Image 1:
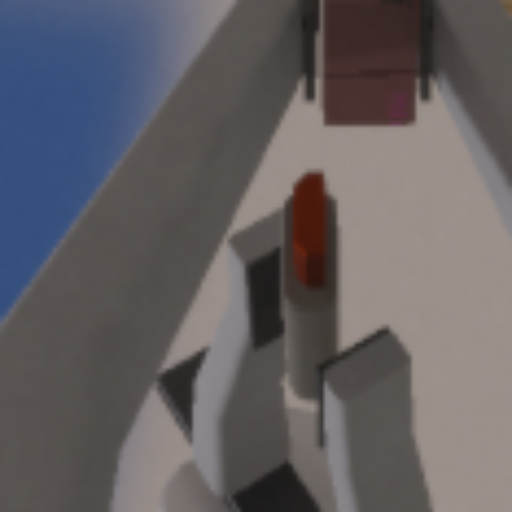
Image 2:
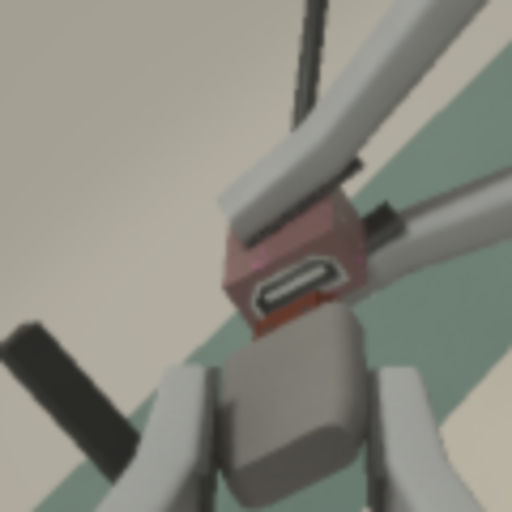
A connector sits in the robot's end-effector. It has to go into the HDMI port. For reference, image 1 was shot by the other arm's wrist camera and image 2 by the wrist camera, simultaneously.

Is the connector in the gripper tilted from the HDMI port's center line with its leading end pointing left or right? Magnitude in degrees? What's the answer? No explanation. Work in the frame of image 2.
0°
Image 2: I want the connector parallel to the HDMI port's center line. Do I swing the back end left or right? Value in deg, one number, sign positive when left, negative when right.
0
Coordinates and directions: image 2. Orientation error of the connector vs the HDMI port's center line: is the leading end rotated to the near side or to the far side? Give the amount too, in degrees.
0°
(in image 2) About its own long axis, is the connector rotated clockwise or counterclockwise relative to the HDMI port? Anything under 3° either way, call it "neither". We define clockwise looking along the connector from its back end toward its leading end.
neither
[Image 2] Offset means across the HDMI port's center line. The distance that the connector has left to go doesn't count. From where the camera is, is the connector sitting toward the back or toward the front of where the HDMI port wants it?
front
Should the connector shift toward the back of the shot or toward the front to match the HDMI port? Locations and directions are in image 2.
Toward the back
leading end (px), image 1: (309, 212)
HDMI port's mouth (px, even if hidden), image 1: (366, 61)
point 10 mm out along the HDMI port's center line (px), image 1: (365, 108)
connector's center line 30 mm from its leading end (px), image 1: (312, 323)
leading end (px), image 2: (294, 316)
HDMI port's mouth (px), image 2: (295, 285)
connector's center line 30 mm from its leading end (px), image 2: (292, 431)
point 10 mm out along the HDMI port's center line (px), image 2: (295, 315)
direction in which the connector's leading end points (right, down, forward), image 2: [0.01, -0.48, 0.88]
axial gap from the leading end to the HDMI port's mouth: 27.1 mm
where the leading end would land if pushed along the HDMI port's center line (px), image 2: (295, 234)
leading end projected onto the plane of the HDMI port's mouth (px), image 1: (305, 91)
